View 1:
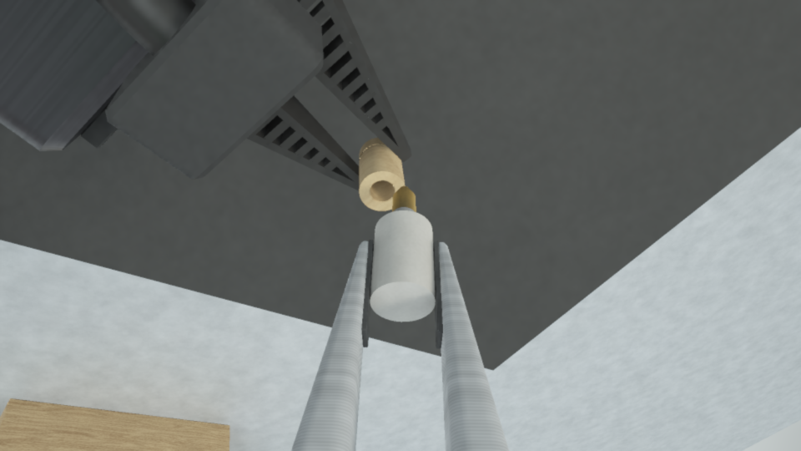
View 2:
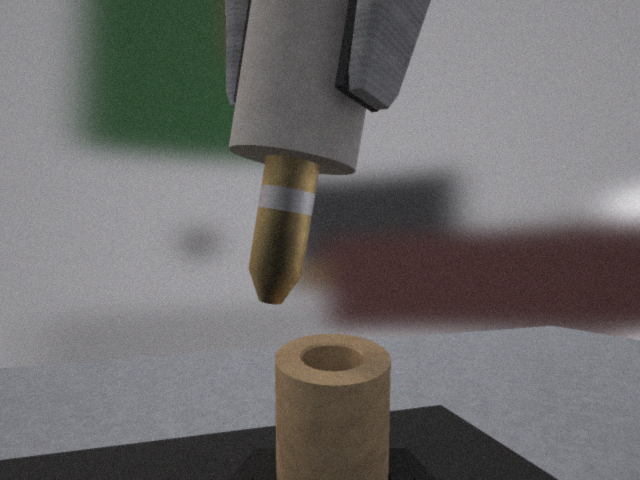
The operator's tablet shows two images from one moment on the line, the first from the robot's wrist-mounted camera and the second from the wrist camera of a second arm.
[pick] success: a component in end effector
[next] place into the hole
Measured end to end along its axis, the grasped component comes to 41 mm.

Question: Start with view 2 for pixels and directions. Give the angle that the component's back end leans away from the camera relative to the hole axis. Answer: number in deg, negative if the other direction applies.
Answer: 4
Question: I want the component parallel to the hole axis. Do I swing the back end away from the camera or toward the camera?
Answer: toward
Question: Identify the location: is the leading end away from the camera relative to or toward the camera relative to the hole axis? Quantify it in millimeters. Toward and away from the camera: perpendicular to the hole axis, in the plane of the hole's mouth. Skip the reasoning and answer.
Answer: away, 1 mm
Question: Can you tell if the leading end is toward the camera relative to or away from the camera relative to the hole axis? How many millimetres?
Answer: away, 1 mm
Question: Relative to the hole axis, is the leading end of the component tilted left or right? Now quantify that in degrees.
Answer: left, 10 degrees
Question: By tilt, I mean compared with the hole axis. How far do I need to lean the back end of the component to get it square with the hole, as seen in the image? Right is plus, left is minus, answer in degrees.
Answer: -10°
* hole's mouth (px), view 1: (382, 191)
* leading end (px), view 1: (404, 189)
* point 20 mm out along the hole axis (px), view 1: (385, 229)
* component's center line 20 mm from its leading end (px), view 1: (403, 239)
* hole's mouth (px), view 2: (332, 355)
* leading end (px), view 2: (270, 301)
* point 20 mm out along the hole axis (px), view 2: (333, 191)
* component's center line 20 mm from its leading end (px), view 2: (296, 138)
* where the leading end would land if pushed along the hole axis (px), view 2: (271, 353)
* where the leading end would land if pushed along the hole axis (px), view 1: (402, 178)
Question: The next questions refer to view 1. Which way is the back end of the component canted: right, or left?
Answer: It's canted left.
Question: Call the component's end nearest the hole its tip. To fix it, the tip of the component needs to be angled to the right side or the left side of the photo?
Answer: It needs to be angled to the left side.
